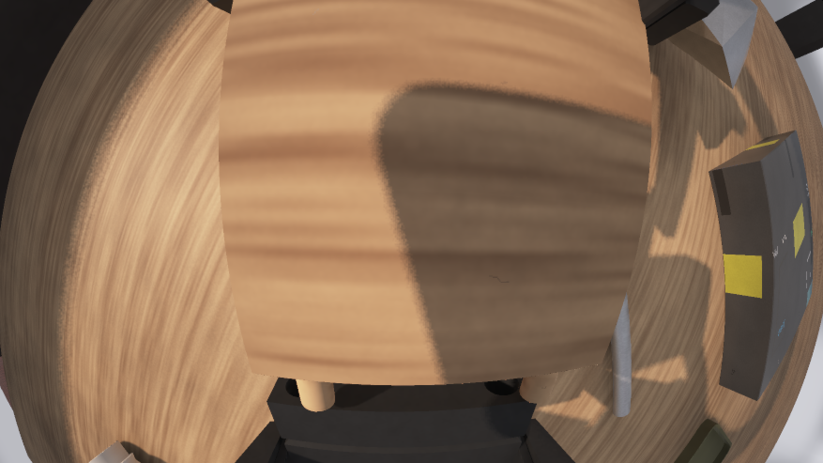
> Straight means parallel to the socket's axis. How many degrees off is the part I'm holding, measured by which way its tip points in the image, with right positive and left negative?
-2°
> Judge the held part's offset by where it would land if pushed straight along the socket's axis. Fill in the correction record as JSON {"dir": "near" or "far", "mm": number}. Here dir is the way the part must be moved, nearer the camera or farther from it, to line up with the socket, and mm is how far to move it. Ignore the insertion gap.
{"dir": "far", "mm": 4}
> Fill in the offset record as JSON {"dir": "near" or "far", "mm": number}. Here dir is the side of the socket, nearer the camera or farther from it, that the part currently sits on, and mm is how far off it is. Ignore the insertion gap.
{"dir": "near", "mm": 4}
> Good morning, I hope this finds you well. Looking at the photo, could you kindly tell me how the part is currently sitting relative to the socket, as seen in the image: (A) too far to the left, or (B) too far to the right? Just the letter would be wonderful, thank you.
B
